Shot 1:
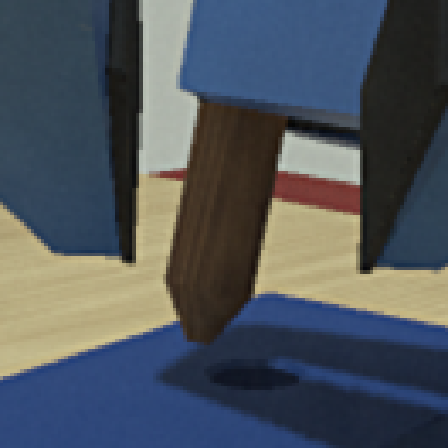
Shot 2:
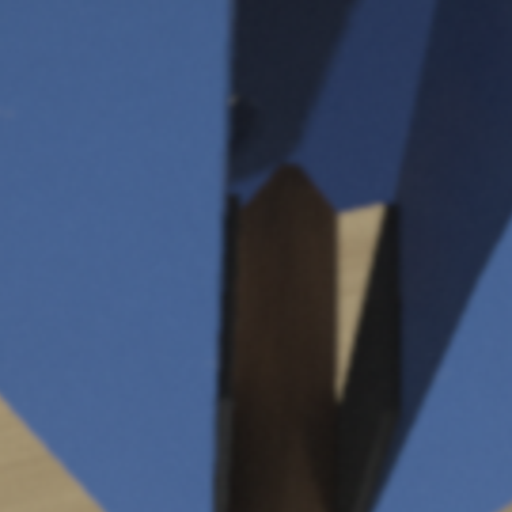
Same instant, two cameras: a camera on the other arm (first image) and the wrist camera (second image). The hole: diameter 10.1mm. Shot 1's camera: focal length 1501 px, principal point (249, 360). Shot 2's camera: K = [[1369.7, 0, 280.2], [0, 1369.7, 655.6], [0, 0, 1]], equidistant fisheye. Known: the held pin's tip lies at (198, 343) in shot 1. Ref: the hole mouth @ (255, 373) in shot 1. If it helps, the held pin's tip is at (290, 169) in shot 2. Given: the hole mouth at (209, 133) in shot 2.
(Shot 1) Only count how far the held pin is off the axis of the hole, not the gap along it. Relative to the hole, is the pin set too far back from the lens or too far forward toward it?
Too far forward toward the lens, 4 mm.

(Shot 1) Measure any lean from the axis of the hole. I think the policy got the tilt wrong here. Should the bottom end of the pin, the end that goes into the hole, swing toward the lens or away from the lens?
away

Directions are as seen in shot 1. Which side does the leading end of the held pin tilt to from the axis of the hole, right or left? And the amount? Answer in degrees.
left, 11 degrees

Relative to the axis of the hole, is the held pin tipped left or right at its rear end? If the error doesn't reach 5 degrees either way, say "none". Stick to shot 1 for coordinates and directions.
right

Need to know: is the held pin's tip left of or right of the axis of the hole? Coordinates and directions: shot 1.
left

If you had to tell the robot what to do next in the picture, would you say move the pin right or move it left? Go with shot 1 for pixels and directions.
I'd say move it right.
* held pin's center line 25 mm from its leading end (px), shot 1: (242, 114)
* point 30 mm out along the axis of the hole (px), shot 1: (259, 100)
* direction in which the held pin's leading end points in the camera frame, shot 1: [-0.19, 0.98, 0.02]
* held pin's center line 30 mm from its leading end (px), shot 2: (282, 450)
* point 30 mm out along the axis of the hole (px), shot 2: (305, 398)
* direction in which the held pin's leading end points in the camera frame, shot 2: [0.02, -0.97, 0.24]
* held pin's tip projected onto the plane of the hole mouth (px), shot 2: (276, 134)
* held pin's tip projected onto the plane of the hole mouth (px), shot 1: (197, 383)

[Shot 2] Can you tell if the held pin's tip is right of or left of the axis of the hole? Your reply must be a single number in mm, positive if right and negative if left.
6

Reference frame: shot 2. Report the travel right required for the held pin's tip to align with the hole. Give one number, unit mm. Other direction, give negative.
-6
